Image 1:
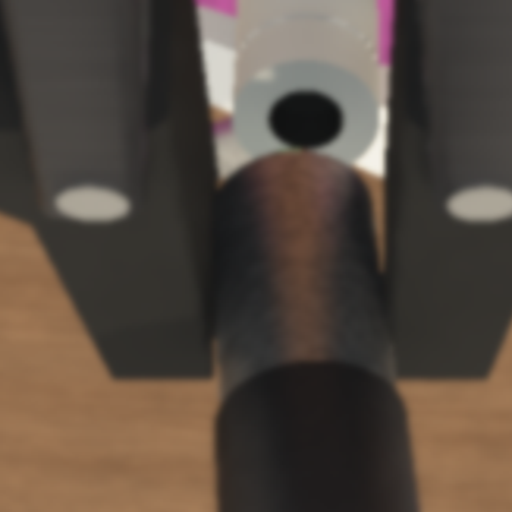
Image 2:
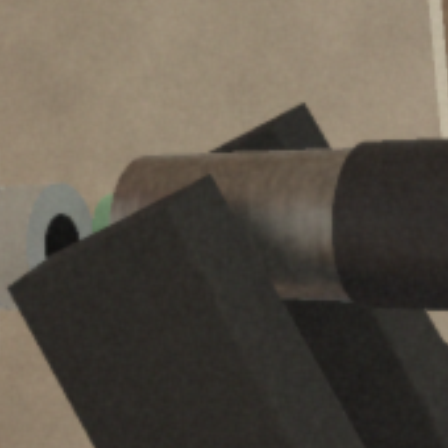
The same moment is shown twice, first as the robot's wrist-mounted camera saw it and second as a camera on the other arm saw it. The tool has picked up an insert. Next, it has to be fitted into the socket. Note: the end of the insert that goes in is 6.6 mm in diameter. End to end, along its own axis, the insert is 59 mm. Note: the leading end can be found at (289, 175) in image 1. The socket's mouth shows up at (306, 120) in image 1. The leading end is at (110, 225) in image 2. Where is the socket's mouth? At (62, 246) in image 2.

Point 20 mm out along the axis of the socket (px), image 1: (304, 281)
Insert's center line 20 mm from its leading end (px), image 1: (303, 341)
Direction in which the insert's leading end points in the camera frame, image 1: [-0.07, -0.79, 0.61]
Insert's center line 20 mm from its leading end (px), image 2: (280, 225)
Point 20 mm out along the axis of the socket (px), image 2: (233, 241)
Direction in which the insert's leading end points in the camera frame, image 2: [-0.84, -0.03, 0.54]
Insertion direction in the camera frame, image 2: [-0.88, 0.00, 0.48]
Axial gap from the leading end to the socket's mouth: 5.4 mm
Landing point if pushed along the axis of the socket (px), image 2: (66, 227)
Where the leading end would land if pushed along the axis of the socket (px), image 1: (289, 134)

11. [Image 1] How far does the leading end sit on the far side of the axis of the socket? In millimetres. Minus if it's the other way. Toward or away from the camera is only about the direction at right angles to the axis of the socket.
1.7

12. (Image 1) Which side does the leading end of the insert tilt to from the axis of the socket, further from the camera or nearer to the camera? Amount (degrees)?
0°

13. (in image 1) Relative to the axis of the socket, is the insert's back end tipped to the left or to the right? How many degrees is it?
4° right

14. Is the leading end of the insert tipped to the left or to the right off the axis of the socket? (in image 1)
Left
